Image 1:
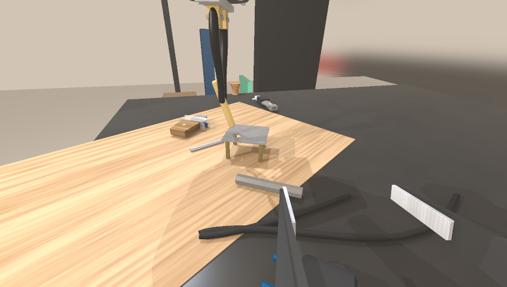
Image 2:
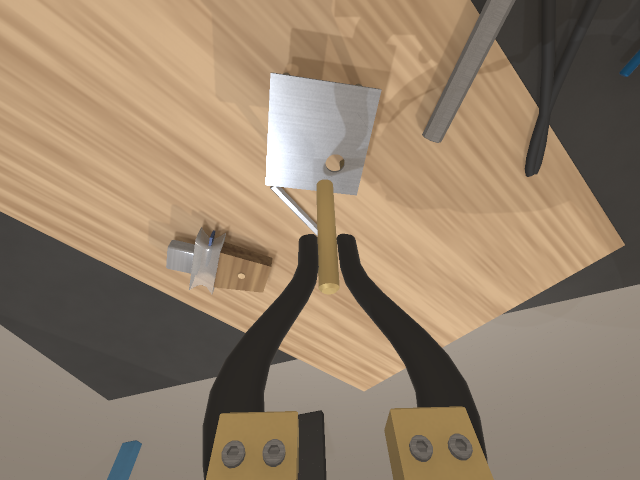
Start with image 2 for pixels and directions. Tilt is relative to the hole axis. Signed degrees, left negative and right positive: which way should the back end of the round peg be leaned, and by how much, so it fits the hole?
+3°
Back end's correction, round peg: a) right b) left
a
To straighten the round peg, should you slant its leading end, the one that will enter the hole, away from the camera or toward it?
away
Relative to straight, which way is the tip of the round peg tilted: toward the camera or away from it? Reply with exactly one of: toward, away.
toward
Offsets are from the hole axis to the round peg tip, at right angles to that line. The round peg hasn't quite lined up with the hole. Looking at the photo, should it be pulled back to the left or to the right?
It should be pulled back to the right.
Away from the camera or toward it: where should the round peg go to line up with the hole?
Toward it
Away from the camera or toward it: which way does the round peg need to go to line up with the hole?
toward
